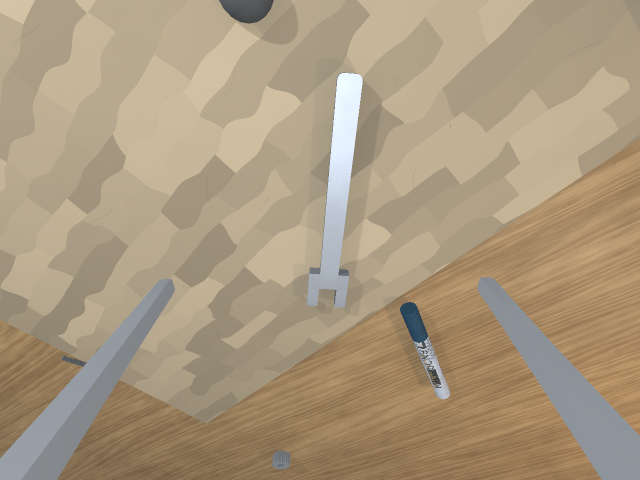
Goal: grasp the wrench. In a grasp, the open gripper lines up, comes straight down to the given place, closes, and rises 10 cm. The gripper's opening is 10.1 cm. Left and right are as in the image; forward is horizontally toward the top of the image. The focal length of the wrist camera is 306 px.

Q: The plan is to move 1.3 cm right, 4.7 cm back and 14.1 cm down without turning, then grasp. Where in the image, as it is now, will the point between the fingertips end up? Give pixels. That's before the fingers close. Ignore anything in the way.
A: (339, 221)

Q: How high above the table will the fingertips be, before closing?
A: 0.6 cm

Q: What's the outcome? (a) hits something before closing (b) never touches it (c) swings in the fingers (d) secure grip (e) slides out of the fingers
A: d
